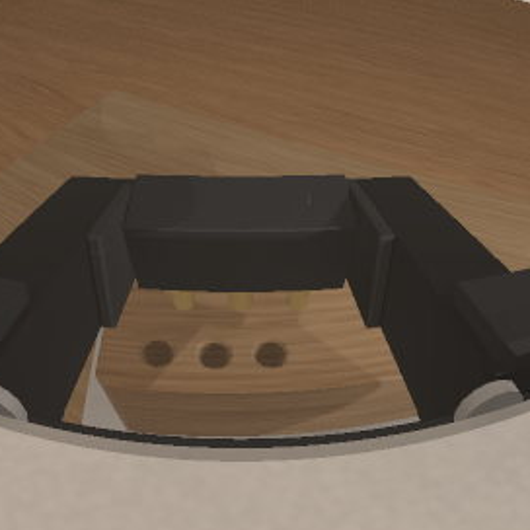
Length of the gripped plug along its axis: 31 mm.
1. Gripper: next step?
Tilt the gripped plug's top 2° right, pivoting on its lower end. Move the gripped plug 5 mm left and 9 mm closer to the camera. Then guide it straight in.
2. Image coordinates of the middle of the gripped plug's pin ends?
(240, 302)
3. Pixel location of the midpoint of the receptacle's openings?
(213, 353)
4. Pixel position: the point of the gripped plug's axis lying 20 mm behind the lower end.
(240, 244)
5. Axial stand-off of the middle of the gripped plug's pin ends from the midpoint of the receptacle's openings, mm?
8 mm
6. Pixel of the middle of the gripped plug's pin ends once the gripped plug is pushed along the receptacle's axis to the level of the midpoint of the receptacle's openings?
(239, 320)
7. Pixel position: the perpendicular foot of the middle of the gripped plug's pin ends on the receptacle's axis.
(213, 337)
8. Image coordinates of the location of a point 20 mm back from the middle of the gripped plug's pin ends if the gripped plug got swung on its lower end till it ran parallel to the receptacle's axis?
(245, 243)
